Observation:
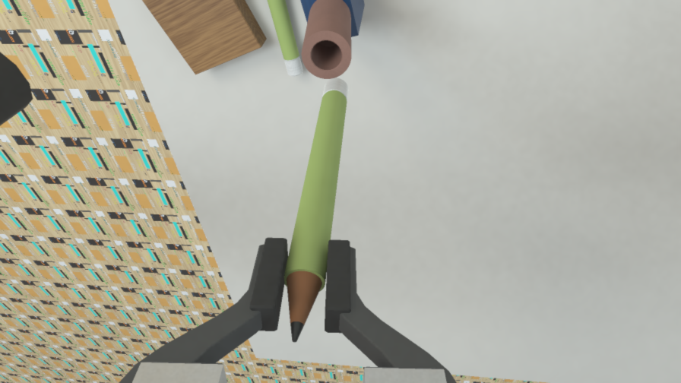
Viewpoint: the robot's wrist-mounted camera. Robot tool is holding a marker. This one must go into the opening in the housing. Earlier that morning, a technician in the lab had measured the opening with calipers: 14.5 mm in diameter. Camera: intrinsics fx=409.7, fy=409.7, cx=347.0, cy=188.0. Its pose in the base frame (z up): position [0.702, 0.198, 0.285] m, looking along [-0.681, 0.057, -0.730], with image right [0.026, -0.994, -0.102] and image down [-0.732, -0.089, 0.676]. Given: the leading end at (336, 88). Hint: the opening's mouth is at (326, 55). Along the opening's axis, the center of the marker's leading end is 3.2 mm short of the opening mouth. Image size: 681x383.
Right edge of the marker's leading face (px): (346, 89)
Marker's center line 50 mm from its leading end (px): (326, 147)
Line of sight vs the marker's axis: 27.8 deg
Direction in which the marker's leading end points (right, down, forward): [0.06, -0.66, 0.75]
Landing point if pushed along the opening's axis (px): (336, 85)

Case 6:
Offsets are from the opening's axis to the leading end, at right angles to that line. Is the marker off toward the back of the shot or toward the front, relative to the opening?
Toward the back

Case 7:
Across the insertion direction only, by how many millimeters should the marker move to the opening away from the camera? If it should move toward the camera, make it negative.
-14.5 mm

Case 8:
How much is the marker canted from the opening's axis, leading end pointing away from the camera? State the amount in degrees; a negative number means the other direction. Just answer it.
0.0

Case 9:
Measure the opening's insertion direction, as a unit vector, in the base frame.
[-0.03, 0.10, -0.99]

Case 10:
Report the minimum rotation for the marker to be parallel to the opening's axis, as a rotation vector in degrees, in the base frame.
[3, 0, 0]

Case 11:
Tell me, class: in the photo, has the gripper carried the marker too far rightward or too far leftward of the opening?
It has carried it too far rightward.

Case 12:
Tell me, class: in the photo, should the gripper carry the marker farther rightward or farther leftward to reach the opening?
It should carry it farther leftward.

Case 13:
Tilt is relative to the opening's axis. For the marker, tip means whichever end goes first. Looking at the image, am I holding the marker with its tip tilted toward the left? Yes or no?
No

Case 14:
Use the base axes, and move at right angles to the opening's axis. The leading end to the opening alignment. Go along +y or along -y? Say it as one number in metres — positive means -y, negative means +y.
-0.0049

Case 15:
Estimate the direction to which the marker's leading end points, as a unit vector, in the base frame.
[-0.03, 0.04, -1.00]
